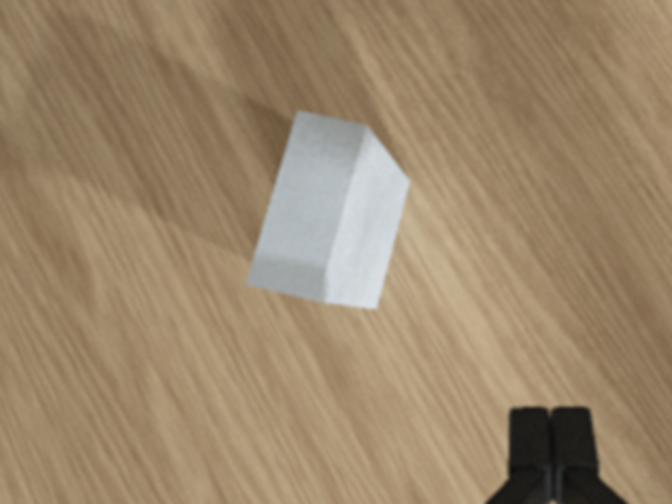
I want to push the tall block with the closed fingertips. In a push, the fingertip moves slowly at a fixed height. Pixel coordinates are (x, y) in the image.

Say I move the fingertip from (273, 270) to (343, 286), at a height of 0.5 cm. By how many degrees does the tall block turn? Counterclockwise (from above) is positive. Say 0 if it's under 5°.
28

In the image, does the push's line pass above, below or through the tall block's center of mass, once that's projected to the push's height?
Below it

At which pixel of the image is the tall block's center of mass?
(342, 223)
